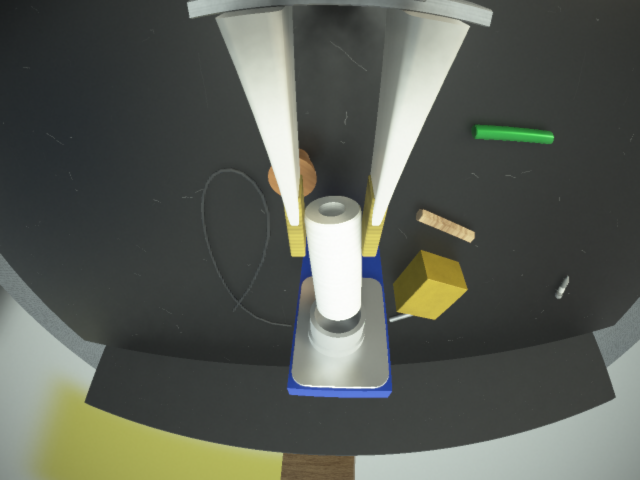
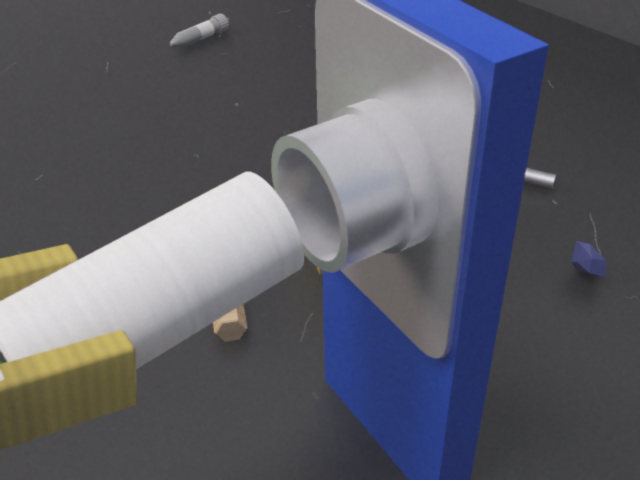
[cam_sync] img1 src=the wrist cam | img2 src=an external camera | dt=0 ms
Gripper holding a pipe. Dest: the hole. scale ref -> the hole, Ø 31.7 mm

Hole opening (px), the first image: (337, 313)
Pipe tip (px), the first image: (338, 302)
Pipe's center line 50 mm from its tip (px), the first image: (334, 242)
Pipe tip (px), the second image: (270, 222)
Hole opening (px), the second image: (307, 205)
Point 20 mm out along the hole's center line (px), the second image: (240, 231)
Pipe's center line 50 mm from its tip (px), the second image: (96, 321)
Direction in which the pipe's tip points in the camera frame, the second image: [0.78, -0.47, 0.40]
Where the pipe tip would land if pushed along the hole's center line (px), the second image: (307, 207)
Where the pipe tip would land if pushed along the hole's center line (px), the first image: (338, 311)
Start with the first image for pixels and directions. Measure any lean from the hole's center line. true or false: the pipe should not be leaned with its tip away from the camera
false
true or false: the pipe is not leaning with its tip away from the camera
true
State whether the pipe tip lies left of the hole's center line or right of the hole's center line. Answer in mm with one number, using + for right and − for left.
0
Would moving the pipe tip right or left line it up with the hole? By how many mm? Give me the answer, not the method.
0 mm
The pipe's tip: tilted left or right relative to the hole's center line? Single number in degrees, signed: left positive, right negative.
-5
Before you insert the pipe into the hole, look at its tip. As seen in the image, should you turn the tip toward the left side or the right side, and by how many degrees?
The left side, 5 degrees
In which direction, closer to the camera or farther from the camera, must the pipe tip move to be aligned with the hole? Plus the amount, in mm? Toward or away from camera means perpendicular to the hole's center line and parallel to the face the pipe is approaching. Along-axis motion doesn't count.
Closer, 1 mm
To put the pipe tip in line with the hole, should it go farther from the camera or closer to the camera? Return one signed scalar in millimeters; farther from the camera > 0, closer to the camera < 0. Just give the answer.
-1
